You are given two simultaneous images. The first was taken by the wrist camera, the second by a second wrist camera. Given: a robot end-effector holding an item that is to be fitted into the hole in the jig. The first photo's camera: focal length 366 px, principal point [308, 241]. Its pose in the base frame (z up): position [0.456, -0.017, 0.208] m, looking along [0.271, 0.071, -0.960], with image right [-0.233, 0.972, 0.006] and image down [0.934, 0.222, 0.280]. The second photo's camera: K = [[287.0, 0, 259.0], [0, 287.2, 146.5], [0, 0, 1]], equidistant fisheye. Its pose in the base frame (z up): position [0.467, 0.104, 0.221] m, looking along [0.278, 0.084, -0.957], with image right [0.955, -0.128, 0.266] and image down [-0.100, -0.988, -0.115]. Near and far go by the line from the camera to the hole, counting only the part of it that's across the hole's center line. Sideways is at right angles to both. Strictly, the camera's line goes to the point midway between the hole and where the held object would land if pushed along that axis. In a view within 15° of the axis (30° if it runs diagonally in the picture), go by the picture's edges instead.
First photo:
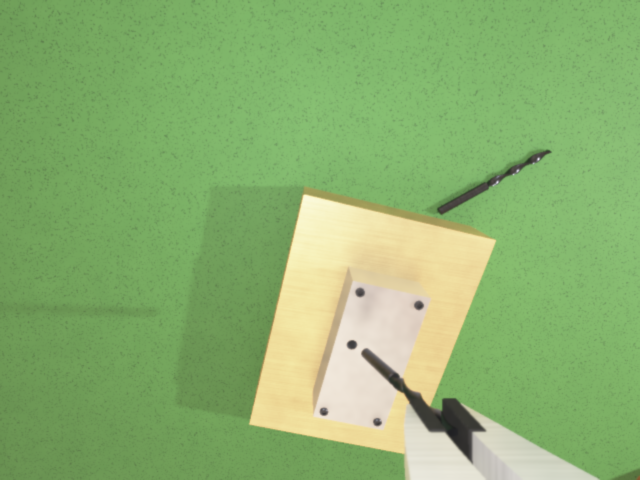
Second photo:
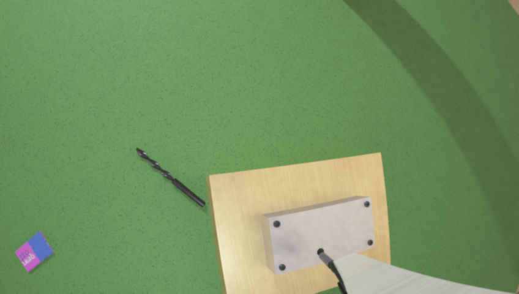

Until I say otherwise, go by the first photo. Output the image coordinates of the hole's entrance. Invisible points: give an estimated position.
[351, 344]
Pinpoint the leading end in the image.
[365, 353]
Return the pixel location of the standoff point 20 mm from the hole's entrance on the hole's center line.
[356, 366]
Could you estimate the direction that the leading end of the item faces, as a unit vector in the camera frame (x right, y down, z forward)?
[-0.20, -0.02, 0.98]
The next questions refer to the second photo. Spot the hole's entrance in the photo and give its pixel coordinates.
[320, 251]
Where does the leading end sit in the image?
[322, 256]
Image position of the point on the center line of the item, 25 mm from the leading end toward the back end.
[329, 262]
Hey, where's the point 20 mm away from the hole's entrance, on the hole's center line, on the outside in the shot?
[333, 257]
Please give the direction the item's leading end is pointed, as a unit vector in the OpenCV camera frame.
[0.04, 0.21, 0.98]
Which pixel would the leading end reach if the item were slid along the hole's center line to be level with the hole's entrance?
[311, 250]
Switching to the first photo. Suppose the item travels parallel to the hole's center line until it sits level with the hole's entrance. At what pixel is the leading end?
[360, 334]
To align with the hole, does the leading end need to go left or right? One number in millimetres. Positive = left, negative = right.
6.3
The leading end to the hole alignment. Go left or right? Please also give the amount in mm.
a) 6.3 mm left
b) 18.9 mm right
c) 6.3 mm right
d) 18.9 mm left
a
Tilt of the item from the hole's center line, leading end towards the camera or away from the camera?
away
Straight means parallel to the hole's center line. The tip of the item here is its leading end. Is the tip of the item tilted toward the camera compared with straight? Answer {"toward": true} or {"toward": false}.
{"toward": false}
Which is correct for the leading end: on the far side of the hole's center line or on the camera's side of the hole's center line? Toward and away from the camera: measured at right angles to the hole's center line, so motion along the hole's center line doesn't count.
camera's side
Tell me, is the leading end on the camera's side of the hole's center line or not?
yes
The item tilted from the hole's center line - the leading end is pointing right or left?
left
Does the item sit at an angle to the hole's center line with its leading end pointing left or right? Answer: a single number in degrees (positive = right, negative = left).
-15
